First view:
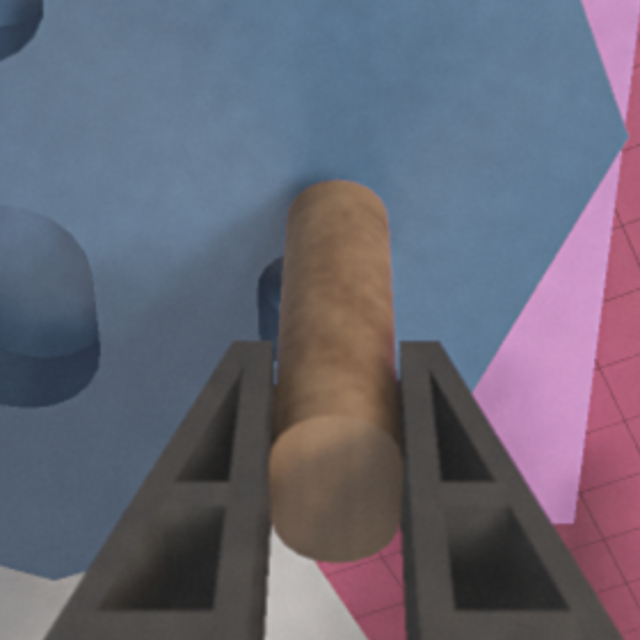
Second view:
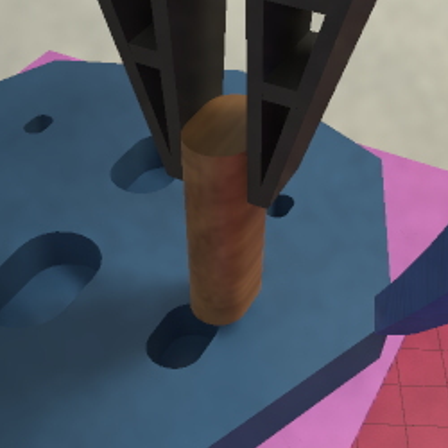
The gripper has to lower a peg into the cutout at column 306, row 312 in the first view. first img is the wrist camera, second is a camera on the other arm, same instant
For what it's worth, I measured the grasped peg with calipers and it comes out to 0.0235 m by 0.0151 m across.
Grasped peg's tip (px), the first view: (337, 246)
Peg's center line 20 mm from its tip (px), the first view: (337, 332)
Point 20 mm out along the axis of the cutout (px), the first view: (302, 400)
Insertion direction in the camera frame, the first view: [0.00, -0.47, 0.88]
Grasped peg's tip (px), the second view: (226, 294)
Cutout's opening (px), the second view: (183, 335)
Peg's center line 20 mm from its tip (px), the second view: (226, 234)
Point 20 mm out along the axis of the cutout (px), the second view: (178, 279)
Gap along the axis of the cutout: 3.8 mm
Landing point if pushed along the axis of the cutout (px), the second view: (226, 304)
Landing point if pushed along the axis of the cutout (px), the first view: (337, 231)
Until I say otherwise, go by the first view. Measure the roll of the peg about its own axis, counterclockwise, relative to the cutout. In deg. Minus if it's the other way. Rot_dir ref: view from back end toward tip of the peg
0
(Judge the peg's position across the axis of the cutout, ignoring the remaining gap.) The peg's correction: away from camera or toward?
Away from the camera.
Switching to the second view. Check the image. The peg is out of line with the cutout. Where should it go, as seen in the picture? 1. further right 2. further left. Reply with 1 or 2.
2
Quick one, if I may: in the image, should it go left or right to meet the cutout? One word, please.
left
